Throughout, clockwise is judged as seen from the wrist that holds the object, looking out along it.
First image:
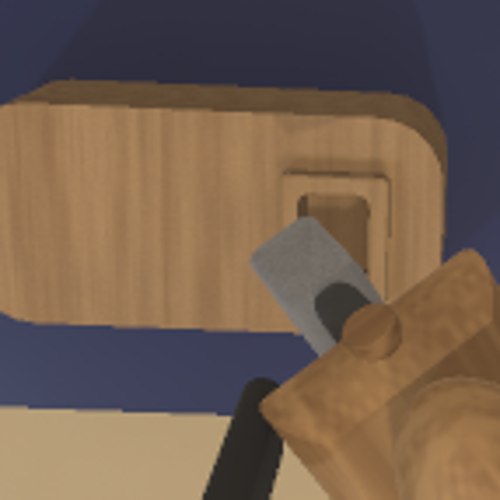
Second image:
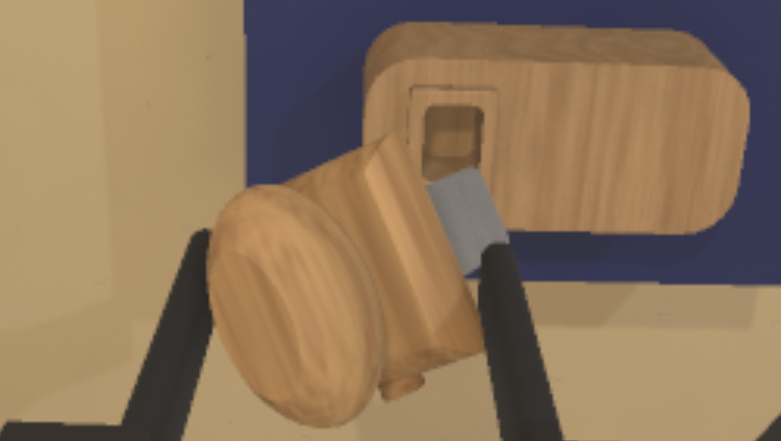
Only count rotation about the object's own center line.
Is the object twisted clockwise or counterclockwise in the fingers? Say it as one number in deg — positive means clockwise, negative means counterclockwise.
-30
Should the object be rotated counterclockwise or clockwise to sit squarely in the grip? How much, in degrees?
clockwise, 30°
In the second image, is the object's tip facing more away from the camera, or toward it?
away
